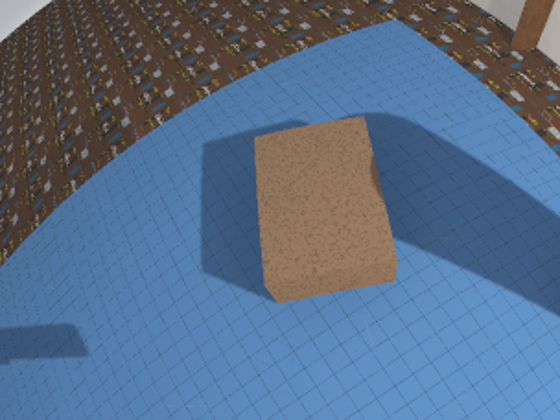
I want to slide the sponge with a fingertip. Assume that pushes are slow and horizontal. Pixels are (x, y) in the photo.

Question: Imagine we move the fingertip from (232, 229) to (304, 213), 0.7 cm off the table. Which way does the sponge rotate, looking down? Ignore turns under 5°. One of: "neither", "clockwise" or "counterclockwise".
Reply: neither
